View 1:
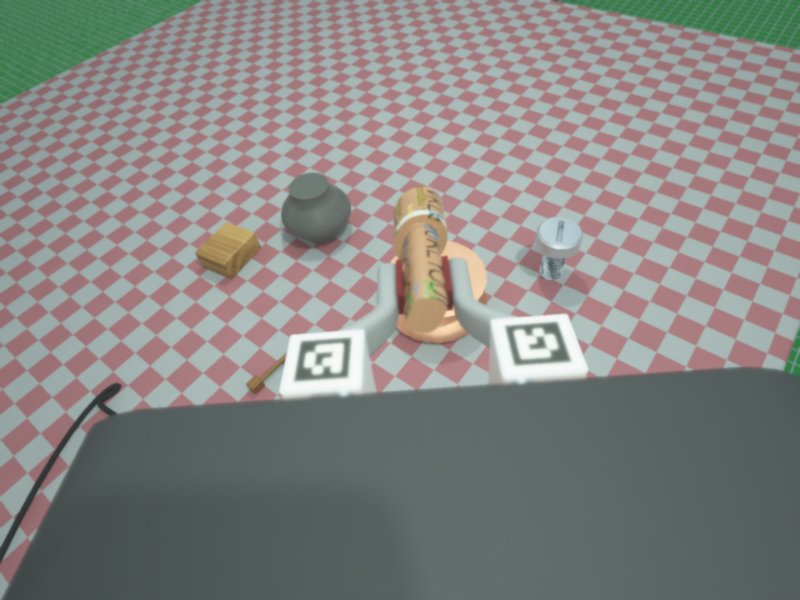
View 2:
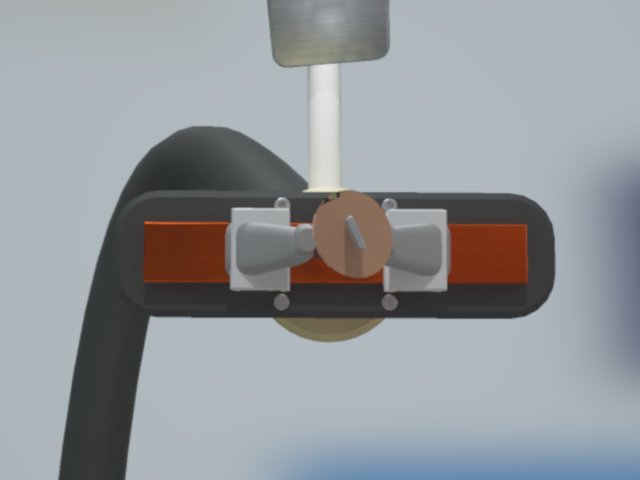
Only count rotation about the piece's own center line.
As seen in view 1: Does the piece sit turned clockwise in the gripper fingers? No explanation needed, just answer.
yes
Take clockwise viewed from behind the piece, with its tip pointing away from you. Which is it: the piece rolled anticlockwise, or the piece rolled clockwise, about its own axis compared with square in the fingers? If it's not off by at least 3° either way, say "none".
clockwise
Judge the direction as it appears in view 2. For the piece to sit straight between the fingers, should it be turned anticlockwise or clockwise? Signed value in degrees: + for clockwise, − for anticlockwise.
25
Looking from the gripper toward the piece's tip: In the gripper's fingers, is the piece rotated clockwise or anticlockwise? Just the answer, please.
clockwise
